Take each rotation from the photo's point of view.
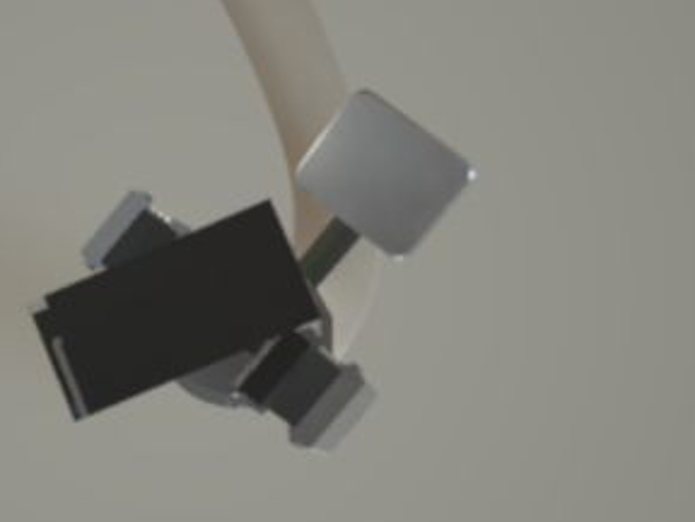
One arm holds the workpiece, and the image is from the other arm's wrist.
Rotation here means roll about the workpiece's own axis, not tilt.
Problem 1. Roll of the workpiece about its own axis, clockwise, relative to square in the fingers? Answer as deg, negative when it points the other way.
27
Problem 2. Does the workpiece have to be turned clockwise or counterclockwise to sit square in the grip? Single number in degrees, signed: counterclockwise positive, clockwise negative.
27
